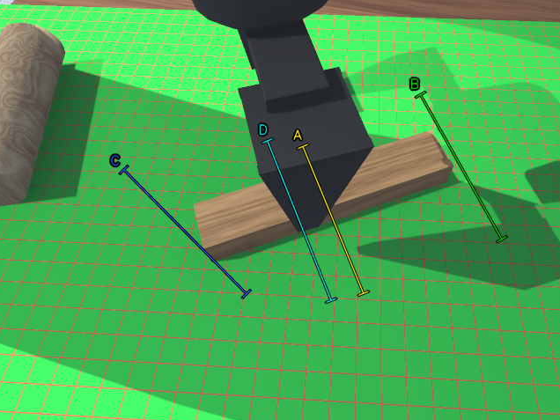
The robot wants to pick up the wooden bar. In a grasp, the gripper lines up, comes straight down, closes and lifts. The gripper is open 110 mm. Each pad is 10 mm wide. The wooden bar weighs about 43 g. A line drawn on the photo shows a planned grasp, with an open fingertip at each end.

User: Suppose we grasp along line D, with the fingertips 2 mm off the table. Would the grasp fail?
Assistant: No.
